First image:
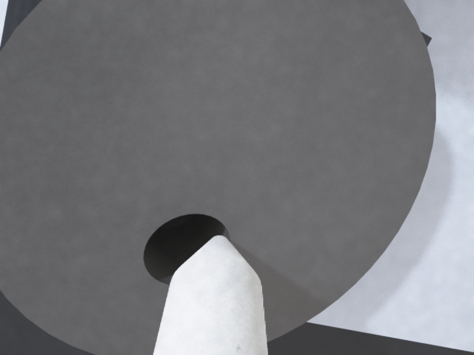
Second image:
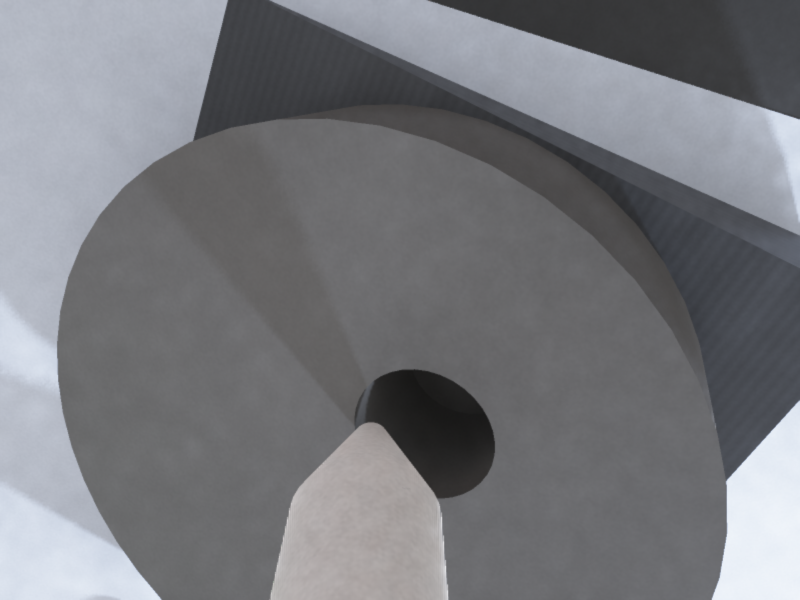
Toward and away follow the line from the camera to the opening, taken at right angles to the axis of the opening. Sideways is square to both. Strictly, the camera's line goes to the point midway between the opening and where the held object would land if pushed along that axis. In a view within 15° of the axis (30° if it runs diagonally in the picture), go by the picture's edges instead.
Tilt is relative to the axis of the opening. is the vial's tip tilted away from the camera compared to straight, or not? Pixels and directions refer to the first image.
yes

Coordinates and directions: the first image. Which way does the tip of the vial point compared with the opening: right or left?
Right

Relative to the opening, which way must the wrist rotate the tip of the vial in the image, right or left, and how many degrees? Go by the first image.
Left, 17.8 degrees

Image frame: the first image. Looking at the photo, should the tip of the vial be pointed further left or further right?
It should be pointed further left.

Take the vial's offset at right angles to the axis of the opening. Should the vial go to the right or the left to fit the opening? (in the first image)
It should go to the left.

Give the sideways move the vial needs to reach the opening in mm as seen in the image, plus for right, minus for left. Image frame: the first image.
-9.2 mm
